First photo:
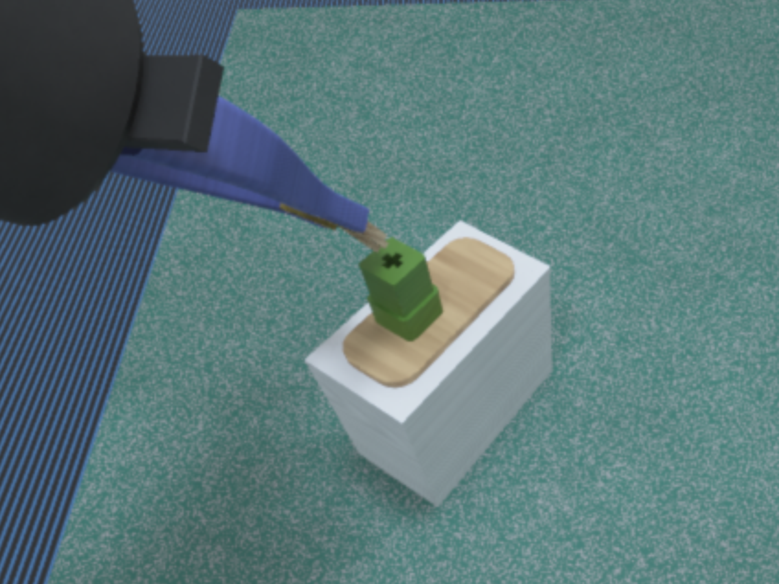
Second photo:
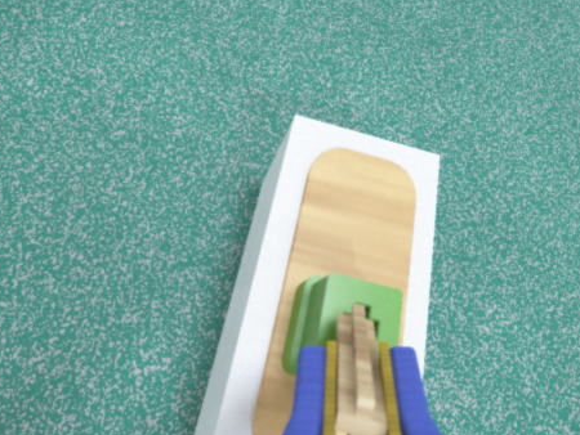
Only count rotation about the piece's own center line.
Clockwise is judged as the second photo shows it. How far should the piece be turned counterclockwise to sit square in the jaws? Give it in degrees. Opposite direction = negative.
+13
